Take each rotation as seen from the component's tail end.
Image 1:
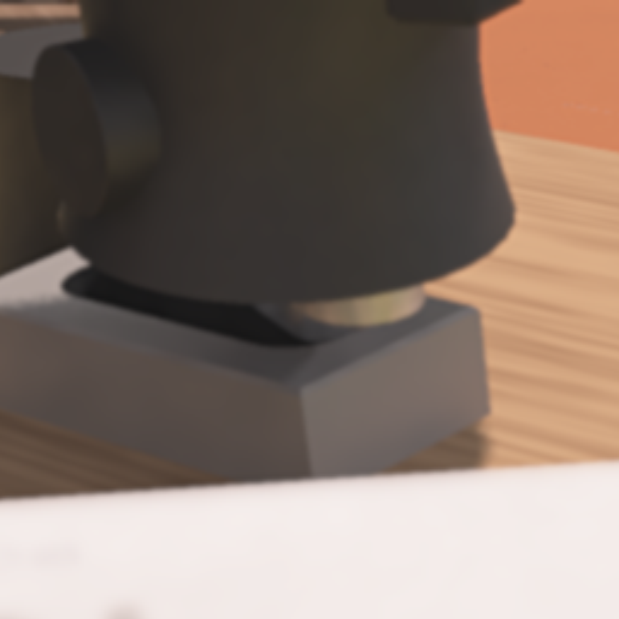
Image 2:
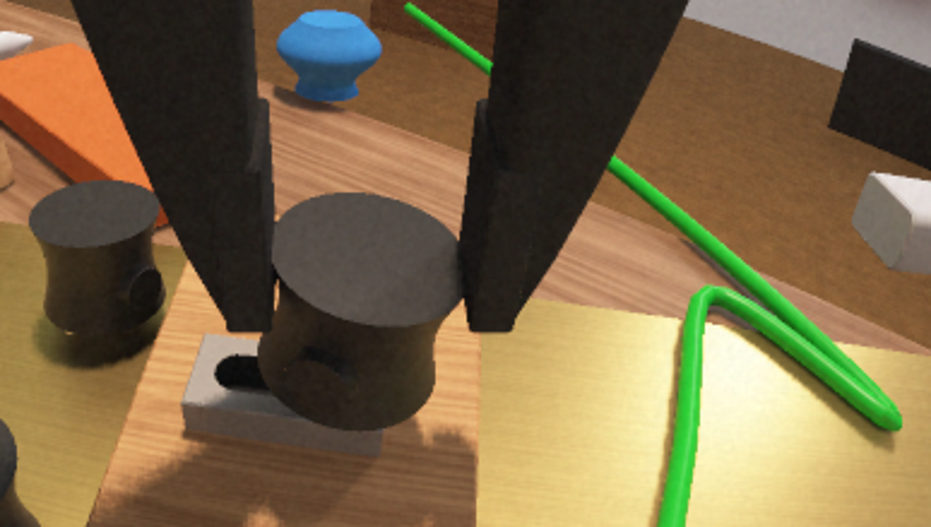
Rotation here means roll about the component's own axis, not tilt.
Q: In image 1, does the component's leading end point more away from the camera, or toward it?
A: Away
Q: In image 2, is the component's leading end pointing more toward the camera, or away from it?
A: Away
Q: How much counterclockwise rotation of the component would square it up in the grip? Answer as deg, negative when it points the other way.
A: 23.3
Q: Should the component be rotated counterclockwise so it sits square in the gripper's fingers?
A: Yes
